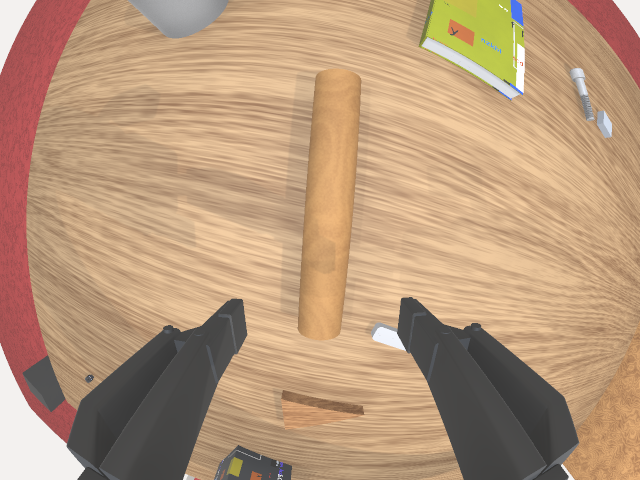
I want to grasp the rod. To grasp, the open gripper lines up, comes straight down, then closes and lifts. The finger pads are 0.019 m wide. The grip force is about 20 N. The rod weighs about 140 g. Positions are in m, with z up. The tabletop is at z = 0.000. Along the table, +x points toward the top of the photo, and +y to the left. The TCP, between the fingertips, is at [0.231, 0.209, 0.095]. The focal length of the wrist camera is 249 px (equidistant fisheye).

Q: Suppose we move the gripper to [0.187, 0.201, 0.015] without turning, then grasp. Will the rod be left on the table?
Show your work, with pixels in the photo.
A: Open fingertips: [283, 321] and [376, 320]
Their height above the table: 0.015 m
Way in: clear.
The fingers overlap it by 0.022 m from their tips.
Width at the pads: 0.037 m
Once gripped, the pads press on it head-on.
Weight: about 140 g
Center of mass: [329, 205], 0.101 m horizontally from the middle of where it's gripped
The pads can hold that.
Answer: No.
